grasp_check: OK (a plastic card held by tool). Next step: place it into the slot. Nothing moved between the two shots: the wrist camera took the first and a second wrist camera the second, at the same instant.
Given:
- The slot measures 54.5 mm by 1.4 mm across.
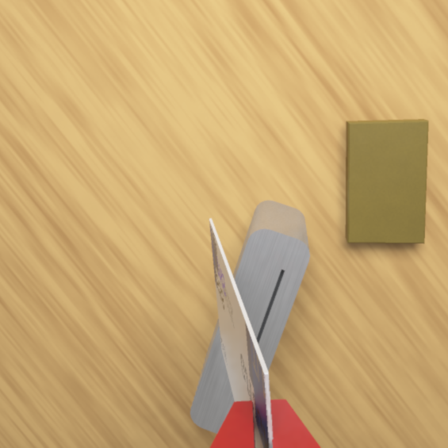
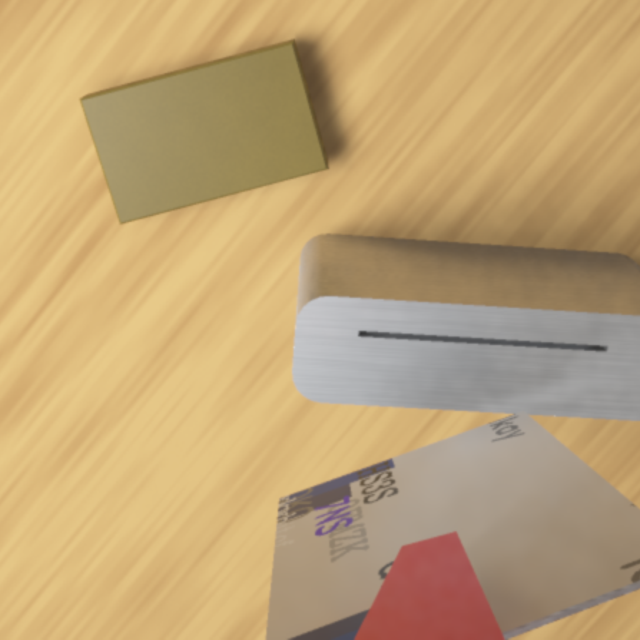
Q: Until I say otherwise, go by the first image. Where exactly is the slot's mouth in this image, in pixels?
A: [261, 331]
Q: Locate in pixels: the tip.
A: [216, 285]
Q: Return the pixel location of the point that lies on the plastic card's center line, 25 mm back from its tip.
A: [227, 322]
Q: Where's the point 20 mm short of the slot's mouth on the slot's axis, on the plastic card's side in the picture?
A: [258, 359]
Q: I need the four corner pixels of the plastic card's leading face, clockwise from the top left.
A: [209, 222], [211, 221], [223, 345], [221, 345]
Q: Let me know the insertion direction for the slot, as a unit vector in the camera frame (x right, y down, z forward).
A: [0.14, -0.17, 0.97]
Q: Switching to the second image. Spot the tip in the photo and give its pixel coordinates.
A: [403, 455]
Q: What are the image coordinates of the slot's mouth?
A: [483, 341]
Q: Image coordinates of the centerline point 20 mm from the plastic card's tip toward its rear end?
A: [414, 482]
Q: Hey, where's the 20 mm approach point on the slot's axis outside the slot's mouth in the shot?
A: [502, 383]
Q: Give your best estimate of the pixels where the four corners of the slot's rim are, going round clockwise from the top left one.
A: [363, 330], [603, 345], [602, 351], [362, 336]
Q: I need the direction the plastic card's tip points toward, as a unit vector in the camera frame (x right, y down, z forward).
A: [-0.06, 0.11, 0.99]
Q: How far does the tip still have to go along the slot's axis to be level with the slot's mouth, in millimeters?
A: 10 mm
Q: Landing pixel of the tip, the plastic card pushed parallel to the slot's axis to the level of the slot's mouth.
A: [399, 432]
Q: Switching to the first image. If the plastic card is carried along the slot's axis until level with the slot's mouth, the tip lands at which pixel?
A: [220, 275]
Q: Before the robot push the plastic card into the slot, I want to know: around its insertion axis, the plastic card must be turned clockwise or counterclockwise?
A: Clockwise
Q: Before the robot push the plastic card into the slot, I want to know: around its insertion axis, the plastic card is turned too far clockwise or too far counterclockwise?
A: Too far counterclockwise
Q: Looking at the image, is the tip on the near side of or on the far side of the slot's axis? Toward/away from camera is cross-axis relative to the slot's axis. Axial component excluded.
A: near side
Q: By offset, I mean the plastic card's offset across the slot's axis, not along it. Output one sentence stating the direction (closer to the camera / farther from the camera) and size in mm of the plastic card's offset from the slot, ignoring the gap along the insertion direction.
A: The plastic card is 19 mm closer to the camera.
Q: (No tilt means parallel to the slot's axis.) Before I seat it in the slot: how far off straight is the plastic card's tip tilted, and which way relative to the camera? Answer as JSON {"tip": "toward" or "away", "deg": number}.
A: {"tip": "toward", "deg": 2}
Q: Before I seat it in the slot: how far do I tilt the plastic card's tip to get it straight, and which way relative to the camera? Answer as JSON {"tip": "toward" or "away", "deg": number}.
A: {"tip": "away", "deg": 2}
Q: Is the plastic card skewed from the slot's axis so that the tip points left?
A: yes
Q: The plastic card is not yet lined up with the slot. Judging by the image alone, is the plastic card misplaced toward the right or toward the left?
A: Toward the left
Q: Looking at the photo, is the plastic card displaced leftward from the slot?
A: Yes
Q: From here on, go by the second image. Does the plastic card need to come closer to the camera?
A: Yes.
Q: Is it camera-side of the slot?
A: No.
